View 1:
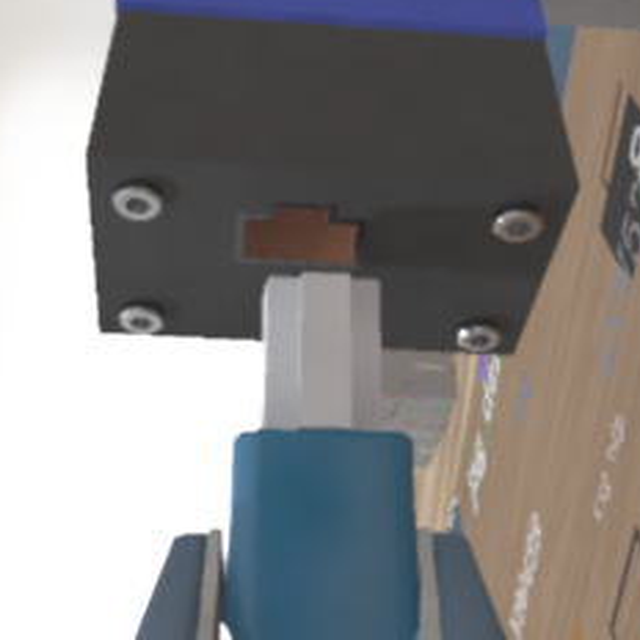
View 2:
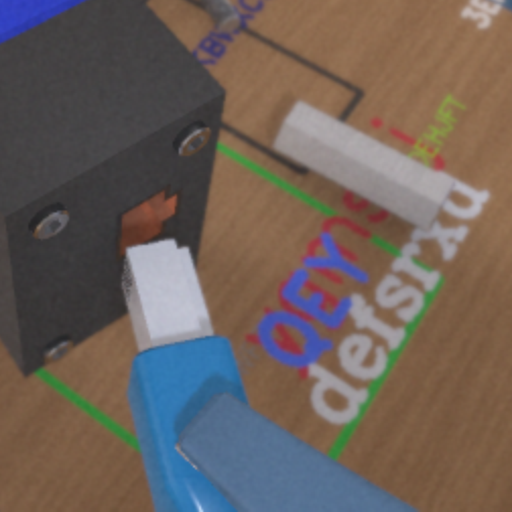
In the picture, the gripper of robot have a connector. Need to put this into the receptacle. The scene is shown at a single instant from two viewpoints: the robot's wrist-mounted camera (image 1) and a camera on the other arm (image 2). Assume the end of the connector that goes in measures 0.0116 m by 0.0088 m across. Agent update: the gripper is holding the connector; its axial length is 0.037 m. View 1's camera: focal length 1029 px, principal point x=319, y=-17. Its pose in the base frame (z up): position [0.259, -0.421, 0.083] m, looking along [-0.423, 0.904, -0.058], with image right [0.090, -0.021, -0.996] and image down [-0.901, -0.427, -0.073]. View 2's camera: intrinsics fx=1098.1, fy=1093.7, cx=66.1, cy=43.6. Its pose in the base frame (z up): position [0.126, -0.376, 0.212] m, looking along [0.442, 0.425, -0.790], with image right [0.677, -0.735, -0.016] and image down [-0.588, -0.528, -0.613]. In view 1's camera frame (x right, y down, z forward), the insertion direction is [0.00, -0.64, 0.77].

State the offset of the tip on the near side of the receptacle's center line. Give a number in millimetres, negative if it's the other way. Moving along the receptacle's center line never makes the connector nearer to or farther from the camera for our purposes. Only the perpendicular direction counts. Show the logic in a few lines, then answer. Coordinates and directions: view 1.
View 1: tip at x=320, y=284, receptacle at x=299, y=241
View 2: tip at x=147, y=260, receptacle at x=142, y=224
Let g be the gap along the axis, d the offset away from view 1's camera, and s the offset to the right in view 1
s ≈ 2.3 mm
In view 1 it looks 4.4 mm out along the axis: 0.81 g + 0.59 d - 0.01 s = 4.4
In view 2 it looks -2.6 mm across the axis (right is positive): -0.97 d - 0.25 s = -2.6
Solving: g = 3.9 mm, d = 2.1 mm
So: -2.1
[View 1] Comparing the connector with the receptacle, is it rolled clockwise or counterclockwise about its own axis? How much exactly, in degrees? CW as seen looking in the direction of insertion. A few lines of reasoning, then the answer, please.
Across its tip, its midline runs from x=266, y=282 to x=373, y=285
Matched to the receptacle, that would run from x=266, y=283 to x=374, y=285
So it's rolled about 1° clockwise
So: Clockwise, 1 degree
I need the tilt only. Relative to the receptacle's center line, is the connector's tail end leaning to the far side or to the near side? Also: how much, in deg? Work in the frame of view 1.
Far side, 21 degrees
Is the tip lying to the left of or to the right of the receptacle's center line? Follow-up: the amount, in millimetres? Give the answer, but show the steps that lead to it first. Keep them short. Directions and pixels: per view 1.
Tip at x=320, y=284, receptacle at x=299, y=241
Gap along the axis ≈ 4.0 mm
Pushed straight in, it lands at x=320, y=253
Its miss has a component of 21.4 px right
Scale that way ≈ 9.13 px/mm
Offset = 21.4 / 9.13 = 2.3 mm
So: Right, 2.3 mm
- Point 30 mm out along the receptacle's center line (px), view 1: x=293, y=529
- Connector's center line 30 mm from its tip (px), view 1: x=319, y=611
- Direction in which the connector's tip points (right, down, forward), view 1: [0.00, -0.87, 0.49]
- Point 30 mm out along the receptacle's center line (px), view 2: x=281, y=402
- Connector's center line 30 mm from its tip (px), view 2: x=207, y=481
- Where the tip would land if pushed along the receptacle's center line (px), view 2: x=130, y=239
